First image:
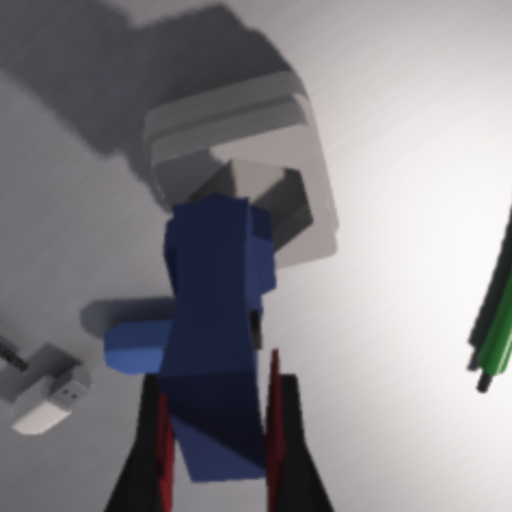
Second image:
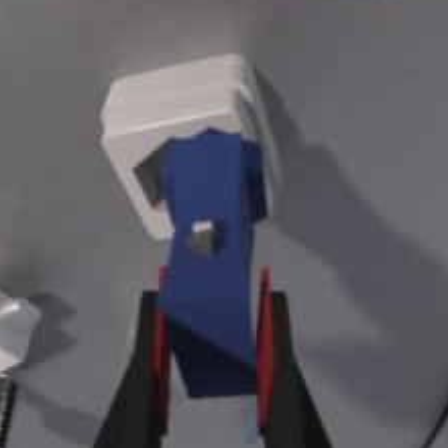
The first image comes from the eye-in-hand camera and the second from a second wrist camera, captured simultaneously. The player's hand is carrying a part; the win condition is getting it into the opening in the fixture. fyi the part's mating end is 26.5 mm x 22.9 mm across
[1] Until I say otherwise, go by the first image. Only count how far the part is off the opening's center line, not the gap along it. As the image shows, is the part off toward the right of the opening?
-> No
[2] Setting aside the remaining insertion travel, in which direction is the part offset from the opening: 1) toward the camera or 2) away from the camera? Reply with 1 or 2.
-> 2
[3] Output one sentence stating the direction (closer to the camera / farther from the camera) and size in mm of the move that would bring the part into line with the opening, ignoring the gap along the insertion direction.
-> Move it 5.1 mm closer to the camera.
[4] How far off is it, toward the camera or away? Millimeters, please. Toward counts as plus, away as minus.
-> -5.1 mm
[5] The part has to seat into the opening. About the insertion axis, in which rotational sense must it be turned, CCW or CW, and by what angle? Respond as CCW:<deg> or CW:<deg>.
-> CCW:9
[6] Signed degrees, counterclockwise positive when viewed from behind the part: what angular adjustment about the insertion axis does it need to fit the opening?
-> +9
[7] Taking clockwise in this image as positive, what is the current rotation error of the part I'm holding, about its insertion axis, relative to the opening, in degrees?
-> +9°
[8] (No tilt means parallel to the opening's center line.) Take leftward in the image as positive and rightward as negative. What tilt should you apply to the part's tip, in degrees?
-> 4°
